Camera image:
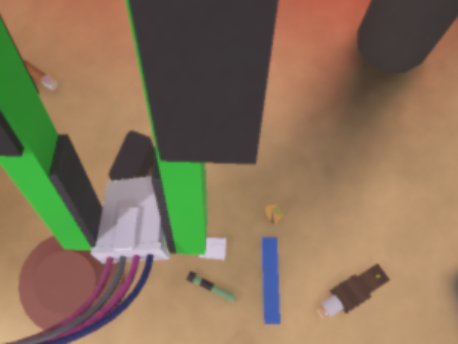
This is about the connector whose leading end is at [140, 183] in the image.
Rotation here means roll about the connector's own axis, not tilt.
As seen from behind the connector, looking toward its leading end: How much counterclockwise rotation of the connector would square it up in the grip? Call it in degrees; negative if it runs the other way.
-15
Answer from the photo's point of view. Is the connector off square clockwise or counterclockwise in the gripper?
Counterclockwise
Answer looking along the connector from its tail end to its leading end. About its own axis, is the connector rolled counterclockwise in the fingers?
Yes
